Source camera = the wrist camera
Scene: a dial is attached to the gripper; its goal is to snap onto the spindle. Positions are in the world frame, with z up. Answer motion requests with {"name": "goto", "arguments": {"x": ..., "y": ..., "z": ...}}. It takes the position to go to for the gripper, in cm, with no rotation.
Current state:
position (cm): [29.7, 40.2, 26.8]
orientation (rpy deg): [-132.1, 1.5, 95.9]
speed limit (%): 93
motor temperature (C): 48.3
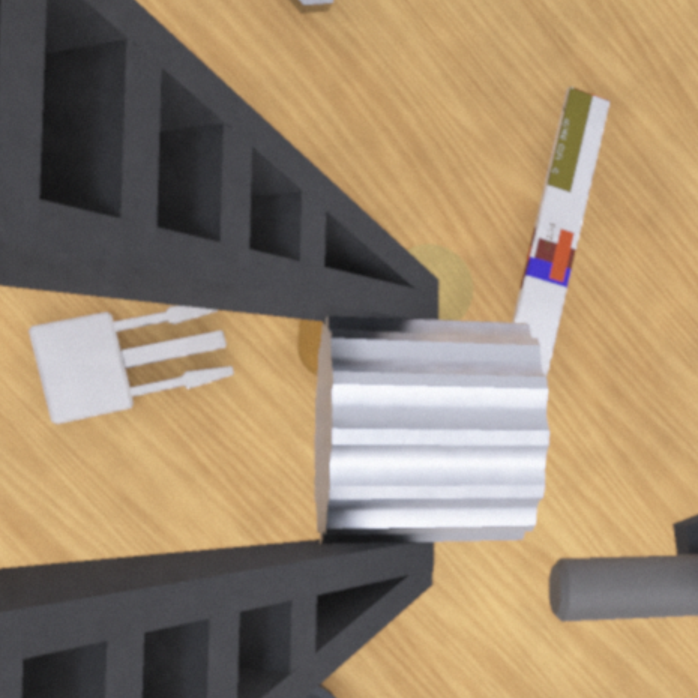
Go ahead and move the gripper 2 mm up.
{"name": "goto", "arguments": {"x": 29.7, "y": 40.2, "z": 27.0}}
